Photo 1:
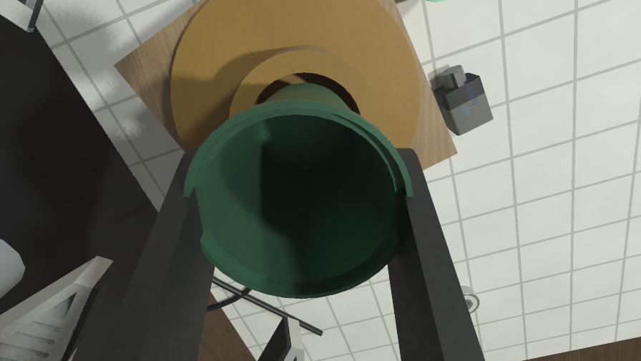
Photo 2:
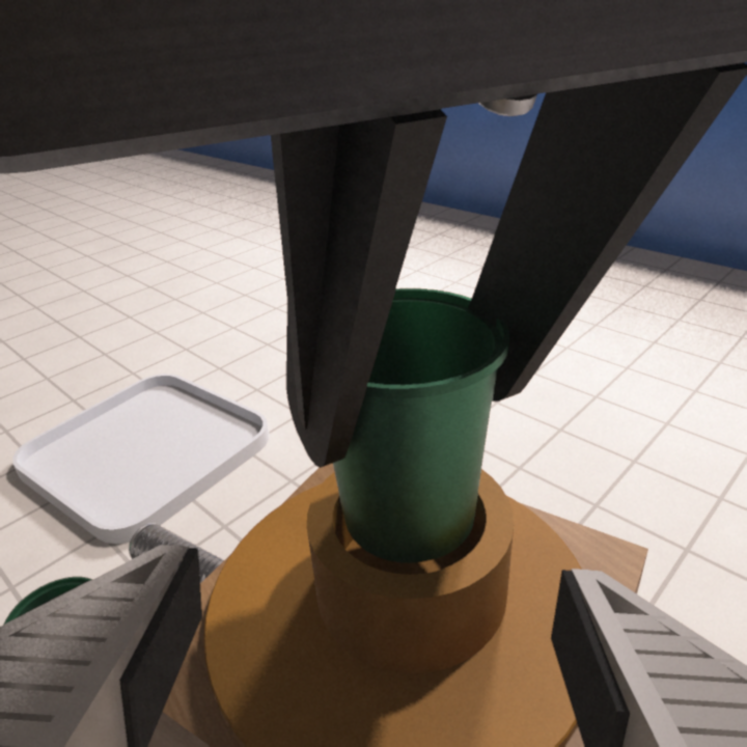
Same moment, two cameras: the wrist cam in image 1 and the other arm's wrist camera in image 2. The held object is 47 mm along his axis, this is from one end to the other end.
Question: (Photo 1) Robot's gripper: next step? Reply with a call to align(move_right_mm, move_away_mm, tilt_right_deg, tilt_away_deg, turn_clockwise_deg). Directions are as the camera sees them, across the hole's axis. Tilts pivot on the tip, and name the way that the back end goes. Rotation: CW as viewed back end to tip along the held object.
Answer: align(0.0, 0.0, 0, 0, 0)
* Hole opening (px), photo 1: [305, 132]
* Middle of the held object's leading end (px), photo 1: [305, 132]
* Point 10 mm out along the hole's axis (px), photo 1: [304, 143]
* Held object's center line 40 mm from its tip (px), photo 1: [300, 196]
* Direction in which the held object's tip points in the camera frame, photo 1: [0.00, -0.44, 0.90]
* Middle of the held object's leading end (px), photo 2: [408, 512]
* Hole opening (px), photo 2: [408, 512]
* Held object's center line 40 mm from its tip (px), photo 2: [404, 361]
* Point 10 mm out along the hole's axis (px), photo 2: [407, 479]
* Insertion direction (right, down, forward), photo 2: [0.06, 0.85, 0.52]
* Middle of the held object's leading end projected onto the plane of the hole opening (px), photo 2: [408, 512]
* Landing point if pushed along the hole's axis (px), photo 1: [305, 132]
